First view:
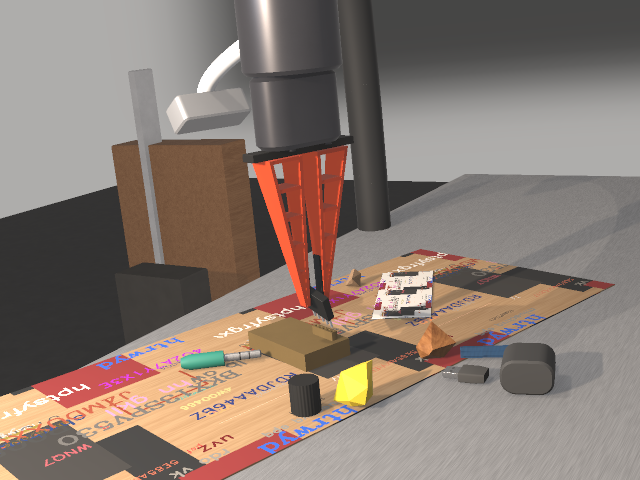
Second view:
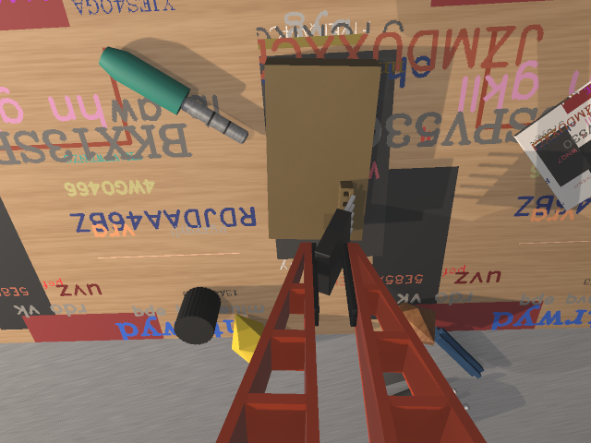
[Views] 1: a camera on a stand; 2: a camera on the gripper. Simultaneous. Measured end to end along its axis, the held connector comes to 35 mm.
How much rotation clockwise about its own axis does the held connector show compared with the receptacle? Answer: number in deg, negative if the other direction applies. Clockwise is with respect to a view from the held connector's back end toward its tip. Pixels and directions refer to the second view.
0

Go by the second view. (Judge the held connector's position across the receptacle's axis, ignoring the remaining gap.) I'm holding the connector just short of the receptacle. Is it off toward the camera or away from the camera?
It's off toward the camera.

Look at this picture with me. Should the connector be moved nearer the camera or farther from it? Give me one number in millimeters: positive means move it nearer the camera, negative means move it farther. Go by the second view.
-2.7 mm

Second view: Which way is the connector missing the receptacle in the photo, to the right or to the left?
It's missing it to the right.

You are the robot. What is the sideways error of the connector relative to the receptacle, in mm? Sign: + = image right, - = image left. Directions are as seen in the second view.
+3.2 mm

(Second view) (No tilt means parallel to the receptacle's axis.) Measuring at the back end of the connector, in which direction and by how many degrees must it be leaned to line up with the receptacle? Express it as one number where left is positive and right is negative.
-27°

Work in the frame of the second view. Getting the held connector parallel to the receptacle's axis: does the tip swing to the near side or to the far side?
Far side

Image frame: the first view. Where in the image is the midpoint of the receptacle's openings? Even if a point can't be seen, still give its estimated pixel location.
(324, 328)

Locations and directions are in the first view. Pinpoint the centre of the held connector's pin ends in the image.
(323, 321)

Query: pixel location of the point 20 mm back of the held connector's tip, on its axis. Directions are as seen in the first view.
(318, 304)

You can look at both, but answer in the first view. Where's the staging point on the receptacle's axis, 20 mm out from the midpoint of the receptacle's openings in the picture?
(322, 304)

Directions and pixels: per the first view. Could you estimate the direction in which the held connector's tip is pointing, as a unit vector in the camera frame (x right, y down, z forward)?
[0.22, 0.71, 0.67]

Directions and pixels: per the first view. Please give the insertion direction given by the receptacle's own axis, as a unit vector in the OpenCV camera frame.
[0.09, 0.96, 0.25]

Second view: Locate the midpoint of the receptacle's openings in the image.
(345, 214)

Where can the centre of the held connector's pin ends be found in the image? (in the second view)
(352, 213)

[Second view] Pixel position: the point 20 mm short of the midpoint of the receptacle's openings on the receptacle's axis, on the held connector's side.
(349, 239)

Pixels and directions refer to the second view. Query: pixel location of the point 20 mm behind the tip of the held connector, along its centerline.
(335, 247)

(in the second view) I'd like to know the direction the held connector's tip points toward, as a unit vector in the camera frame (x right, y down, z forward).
[0.41, -0.69, 0.59]

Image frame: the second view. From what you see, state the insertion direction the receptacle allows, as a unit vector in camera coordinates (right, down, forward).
[0.01, -0.53, 0.85]

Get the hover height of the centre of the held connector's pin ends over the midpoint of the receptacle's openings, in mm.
4.6

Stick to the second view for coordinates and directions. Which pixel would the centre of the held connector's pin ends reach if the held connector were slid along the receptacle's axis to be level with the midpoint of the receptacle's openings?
(351, 208)

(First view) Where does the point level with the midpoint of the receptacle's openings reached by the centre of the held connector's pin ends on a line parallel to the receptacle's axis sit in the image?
(324, 326)
